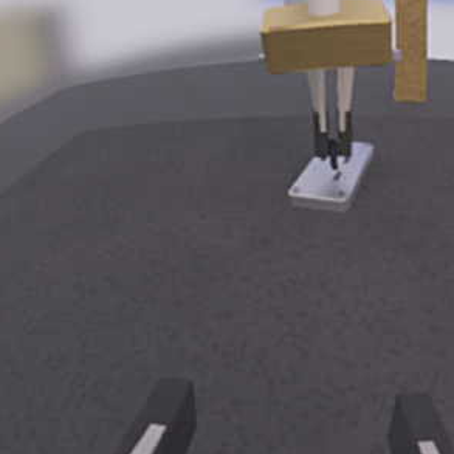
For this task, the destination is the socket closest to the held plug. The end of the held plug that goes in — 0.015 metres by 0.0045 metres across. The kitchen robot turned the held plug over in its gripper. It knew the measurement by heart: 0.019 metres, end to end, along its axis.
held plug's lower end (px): [333, 166]
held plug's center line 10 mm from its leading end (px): [333, 154]
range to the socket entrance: 29.6 cm
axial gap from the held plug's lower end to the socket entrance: 7 mm
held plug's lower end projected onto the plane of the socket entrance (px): [334, 175]
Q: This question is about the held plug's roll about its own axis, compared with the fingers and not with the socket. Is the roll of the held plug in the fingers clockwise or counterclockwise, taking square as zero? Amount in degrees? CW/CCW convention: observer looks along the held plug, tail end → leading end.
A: Can't tell exactly from this view: somewhere between 3.0 degrees counterclockwise and 40.0 degrees counterclockwise. A closer look or another angle would help.
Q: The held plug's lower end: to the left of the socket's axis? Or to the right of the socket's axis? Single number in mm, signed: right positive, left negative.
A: -3
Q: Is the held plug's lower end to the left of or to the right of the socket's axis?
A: left
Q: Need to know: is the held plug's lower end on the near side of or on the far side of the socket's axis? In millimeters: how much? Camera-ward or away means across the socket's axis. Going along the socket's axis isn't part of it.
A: Hard to tell from this view: somewhere between 7 mm to the near side and 5 mm to the far side. A closer look or another angle would help.
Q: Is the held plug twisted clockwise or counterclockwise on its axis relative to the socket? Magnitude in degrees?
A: Unclear from this view: somewhere between 3.0 degrees counterclockwise and 39.0 degrees counterclockwise. I'd look again from closer, or from another side.
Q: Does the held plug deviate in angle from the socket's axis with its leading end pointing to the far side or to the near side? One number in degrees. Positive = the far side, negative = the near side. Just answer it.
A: -4.7
